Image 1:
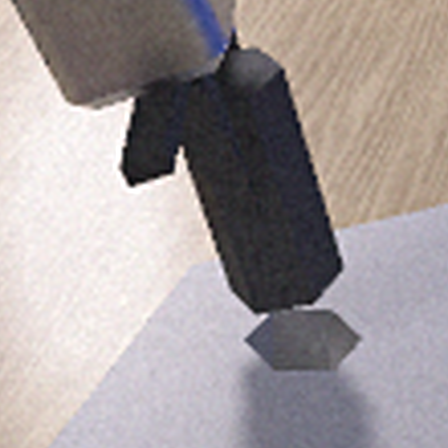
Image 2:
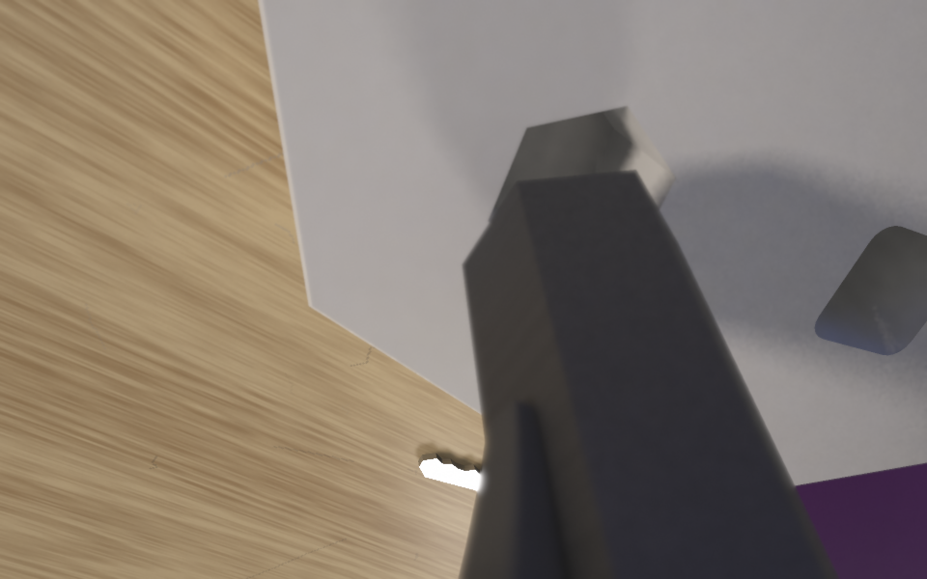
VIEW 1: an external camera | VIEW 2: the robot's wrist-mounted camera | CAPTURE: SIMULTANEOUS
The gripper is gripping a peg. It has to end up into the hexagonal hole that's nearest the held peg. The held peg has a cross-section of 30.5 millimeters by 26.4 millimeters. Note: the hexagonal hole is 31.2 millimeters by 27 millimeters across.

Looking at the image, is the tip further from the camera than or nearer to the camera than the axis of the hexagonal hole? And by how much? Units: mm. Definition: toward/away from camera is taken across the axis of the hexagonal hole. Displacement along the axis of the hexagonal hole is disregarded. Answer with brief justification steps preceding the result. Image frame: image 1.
Image 1: tip at [287, 279], hexagonal hole at [303, 339]
Image 2: tip at [570, 253], hexagonal hole at [583, 199]
Let g be the gap along the axis, d the offset away from image 1's camera, and s the offset to the right in image 1
s ≈ -4.1 mm
In image 1 it looks 15.3 mm out along the axis: 0.81 g + 0.59 d = 15.3
In image 2 it looks 4.6 mm out along the axis: 0.51 g - 0.77 d - 0.38 s = 4.6
Solving: g = 14.7 mm, d = 5.8 mm
So: 5.8 mm further

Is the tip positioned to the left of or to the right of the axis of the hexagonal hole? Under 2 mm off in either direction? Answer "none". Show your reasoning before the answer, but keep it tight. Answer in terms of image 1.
Tip at [287, 279], hexagonal hole at [303, 339]
Gap along the axis ≈ 14.8 mm
Pushed straight in, it lands at [287, 326]
Its miss has a component of 15.6 px to the left
Scale that way ≈ 3.83 px/mm
Offset = 15.6 / 3.83 = 4.1 mm
So: Left

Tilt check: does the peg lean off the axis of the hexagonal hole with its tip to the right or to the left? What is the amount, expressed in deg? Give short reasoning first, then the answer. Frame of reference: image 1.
Tip at [287, 279]
50 mm back along its center line: [233, 115]
If it were straight, that would be at [286, 108]
The difference has a component of 53.4 px to the left
At about 4.14 px/mm, that's 53.4 / 4.14 = 12.9 mm
Its tail end leans asin(12.9 / 50) = 15° that way, so its tip points to the right
So: 15° right

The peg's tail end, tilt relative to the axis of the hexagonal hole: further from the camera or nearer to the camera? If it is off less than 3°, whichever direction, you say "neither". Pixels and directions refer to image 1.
neither

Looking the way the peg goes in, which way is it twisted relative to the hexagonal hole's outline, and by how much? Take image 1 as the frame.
Clockwise, 4°

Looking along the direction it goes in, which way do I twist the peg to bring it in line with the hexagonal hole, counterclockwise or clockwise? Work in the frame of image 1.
Twist it 4° counterclockwise.
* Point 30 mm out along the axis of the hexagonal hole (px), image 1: [303, 242]
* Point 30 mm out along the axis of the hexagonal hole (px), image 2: [665, 293]
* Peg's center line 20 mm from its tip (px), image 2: [603, 363]
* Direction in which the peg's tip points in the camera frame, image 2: [-0.09, -0.70, 0.71]
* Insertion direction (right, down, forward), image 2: [-0.19, -0.50, 0.85]
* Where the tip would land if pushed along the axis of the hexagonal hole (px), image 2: [540, 211]

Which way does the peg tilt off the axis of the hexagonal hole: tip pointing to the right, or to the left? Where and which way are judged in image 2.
Right

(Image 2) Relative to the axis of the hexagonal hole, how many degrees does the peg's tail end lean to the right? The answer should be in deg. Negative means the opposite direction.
-5

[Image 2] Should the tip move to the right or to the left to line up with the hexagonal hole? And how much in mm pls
6.8 mm right

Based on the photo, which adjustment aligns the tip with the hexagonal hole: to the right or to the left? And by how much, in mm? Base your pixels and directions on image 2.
6.8 mm right
